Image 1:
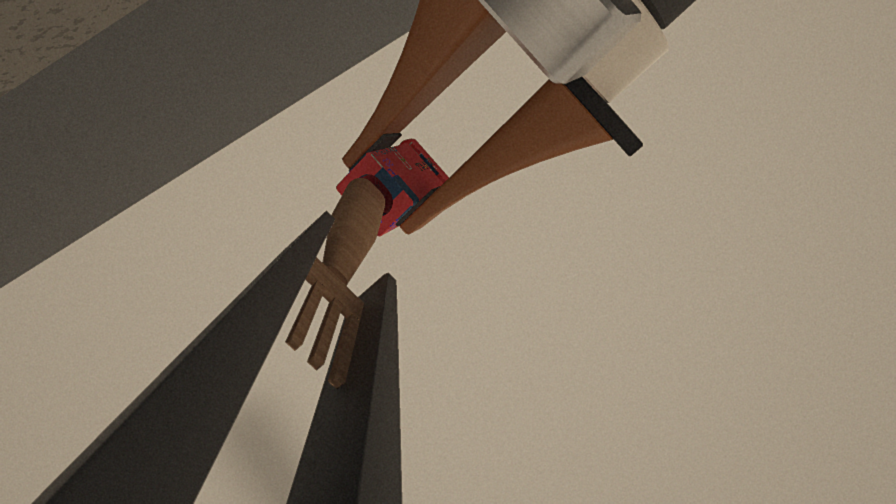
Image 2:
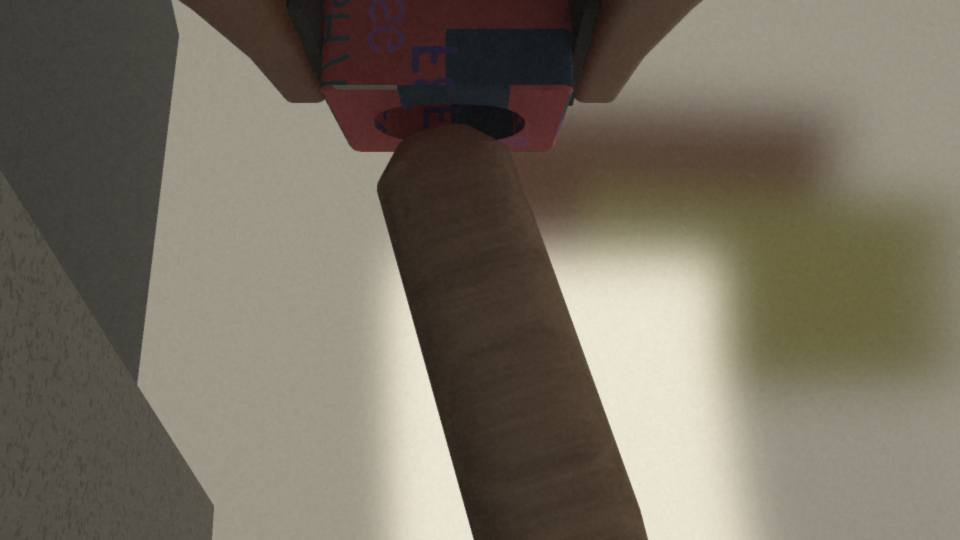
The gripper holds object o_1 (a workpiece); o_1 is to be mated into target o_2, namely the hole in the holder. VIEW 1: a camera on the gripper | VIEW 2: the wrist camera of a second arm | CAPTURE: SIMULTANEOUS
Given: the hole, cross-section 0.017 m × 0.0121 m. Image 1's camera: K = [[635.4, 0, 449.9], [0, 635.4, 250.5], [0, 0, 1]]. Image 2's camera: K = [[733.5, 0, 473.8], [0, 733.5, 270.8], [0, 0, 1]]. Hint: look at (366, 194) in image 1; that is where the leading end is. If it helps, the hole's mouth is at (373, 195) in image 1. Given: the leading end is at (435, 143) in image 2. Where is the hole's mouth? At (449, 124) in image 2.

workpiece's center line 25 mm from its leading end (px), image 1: (359, 212)
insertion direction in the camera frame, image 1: [0.32, -0.25, 0.91]
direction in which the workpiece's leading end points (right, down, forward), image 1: [-0.04, -0.31, 0.95]
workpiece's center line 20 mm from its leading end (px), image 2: (486, 304)
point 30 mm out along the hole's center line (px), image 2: (448, 396)
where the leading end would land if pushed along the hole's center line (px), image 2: (435, 127)
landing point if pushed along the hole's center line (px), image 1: (368, 193)
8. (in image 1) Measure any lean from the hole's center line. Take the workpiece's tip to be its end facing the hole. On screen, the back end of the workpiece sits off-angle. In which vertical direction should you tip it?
Up
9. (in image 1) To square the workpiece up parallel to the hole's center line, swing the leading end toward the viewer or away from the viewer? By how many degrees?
18° toward
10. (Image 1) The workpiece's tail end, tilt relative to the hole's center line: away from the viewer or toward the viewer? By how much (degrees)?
18° toward
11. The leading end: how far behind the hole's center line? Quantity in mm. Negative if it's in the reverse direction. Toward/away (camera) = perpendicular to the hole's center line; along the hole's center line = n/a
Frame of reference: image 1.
2
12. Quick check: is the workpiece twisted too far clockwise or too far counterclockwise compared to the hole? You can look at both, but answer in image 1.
clockwise
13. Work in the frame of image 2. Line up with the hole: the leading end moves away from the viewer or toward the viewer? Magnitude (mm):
1 mm toward
